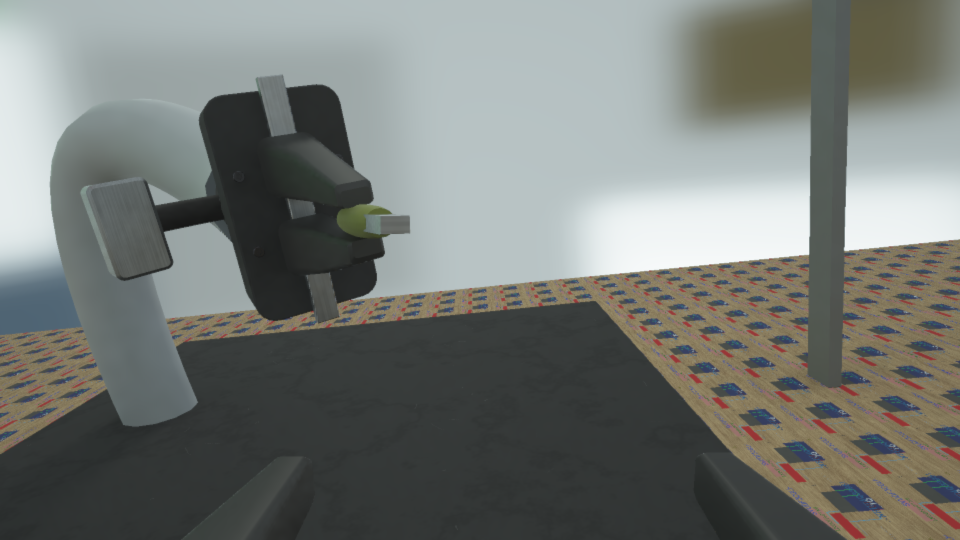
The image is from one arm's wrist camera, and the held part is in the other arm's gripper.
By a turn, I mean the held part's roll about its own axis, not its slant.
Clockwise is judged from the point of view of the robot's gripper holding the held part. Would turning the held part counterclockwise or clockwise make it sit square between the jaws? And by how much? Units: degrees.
Clockwise, 11.5°
